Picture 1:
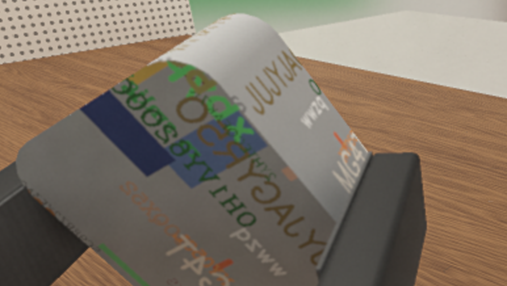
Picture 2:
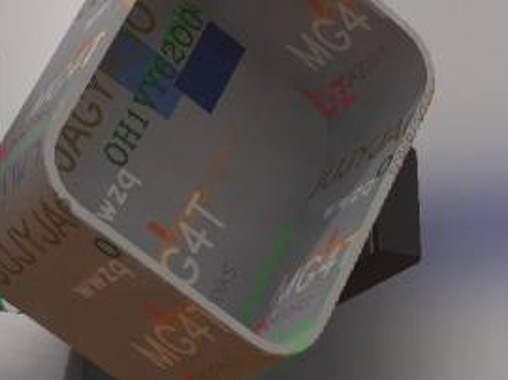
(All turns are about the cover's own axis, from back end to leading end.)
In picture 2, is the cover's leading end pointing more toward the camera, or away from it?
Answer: toward

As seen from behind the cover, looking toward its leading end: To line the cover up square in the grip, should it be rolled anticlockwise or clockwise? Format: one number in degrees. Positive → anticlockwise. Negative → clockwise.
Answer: -28
